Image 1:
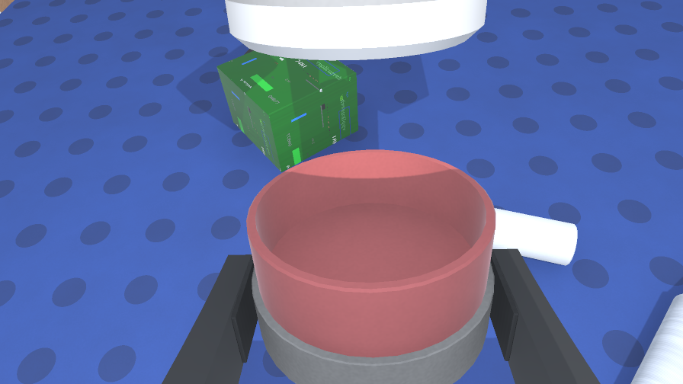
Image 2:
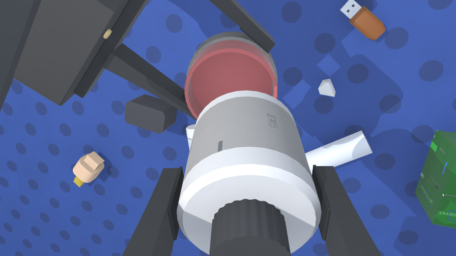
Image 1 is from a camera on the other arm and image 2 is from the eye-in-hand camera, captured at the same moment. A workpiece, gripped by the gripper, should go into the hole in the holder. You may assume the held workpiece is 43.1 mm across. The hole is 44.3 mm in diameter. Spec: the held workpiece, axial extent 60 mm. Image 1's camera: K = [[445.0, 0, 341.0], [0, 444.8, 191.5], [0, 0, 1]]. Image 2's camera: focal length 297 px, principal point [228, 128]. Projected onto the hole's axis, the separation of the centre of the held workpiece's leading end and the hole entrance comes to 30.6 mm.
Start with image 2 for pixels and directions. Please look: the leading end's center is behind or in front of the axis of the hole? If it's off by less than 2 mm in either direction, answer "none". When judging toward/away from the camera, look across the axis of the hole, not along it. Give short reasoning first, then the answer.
Image 2: leading end at [245, 133], hole at [230, 94]
Image 1: leading end at [355, 33], hole at [368, 203]
Let g be the gap along the axis, d the offset away from image 2's camera, and s the offset to the right in image 2
s ≈ 7.2 mm
In image 2 it looks 16.1 mm out along the axis: 0.42 g + 0.91 d - 0.05 s = 16.1
In image 1 it looks 30.0 mm out along the axis: 0.83 g + 0.35 d + 0.43 s = 30.0
Solving: g = 30.8 mm, d = 3.9 mm
Answer: Behind
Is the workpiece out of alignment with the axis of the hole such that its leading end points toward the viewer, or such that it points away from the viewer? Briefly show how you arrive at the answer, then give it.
If it were straight, the workpiece would be seen about 32° from end-on
It's seen about 34° from end-on
Its tail end leans 34 - 32 = 2° away from the viewer, so its leading end points toward the viewer
Answer: Toward
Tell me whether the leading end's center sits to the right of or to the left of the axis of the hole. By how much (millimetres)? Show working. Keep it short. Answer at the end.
Leading end at [245, 133], hole at [230, 94]
Gap along the axis ≈ 30.6 mm
Pushed straight in, it lands at [244, 102]
Its miss has a component of 14.0 px to the right
Scale that way ≈ 1.94 px/mm
Offset = 14.0 / 1.94 = 7.2 mm
Answer: 7.2 mm right
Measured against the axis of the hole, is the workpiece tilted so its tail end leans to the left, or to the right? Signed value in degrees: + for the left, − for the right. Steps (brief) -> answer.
Leading end at [245, 133]
50 mm back along its center line: [248, 230]
If it were straight, that would be at [246, 226]
The difference has a component of 2.7 px to the right
At about 3.48 px/mm, that's 2.7 / 3.48 = 0.8 mm
Its tail end leans asin(0.8 / 50) = 1° that way, so its leading end points to the left
Answer: -1
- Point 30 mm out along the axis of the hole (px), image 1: [363, 48]
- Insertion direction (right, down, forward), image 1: [0.06, 0.85, 0.53]
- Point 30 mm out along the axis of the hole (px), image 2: [228, 124]
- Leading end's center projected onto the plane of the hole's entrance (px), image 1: [361, 182]
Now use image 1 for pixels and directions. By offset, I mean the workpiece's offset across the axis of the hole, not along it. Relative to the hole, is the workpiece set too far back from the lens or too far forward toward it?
Too far back from the lens, 8.2 mm.
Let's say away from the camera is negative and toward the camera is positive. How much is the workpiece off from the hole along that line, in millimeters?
-8.2 mm
